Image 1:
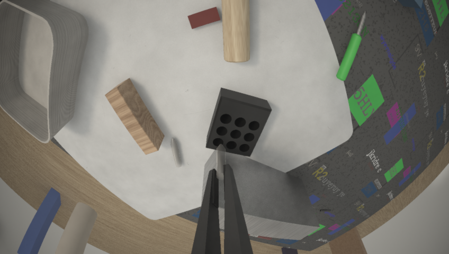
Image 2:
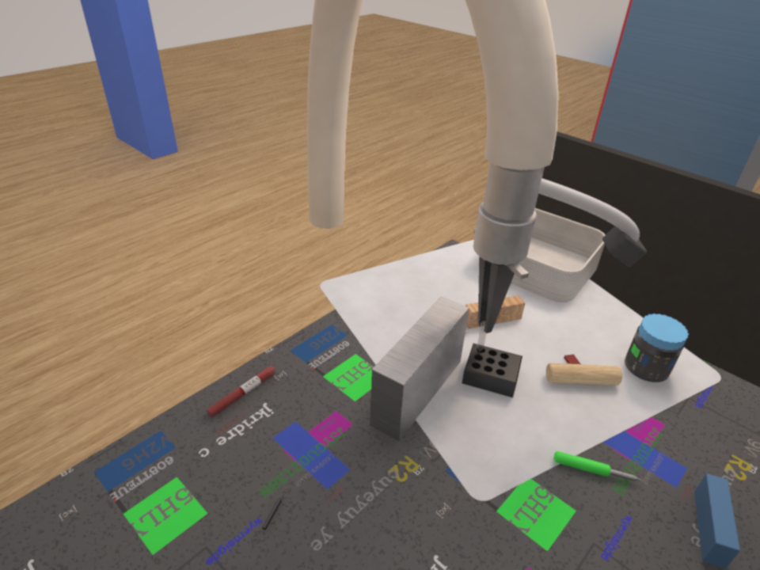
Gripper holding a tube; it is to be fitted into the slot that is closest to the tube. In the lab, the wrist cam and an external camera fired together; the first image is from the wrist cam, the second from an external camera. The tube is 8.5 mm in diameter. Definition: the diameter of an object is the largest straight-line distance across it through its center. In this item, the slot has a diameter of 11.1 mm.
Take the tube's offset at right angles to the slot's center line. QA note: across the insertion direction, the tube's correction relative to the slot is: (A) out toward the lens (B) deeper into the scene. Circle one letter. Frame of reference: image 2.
B

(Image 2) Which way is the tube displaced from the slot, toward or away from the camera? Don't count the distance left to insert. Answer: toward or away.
toward

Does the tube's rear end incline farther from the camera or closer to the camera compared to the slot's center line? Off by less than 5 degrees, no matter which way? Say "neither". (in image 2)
neither
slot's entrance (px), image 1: (218, 142)
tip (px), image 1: (220, 144)
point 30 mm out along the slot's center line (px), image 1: (217, 162)
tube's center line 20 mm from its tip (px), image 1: (221, 157)
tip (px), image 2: (479, 350)
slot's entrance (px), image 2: (481, 349)
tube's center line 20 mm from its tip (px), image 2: (481, 338)
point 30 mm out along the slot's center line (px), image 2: (484, 331)
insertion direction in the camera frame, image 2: [-0.03, 0.80, 0.60]
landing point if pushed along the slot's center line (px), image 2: (479, 351)
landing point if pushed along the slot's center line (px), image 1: (220, 144)
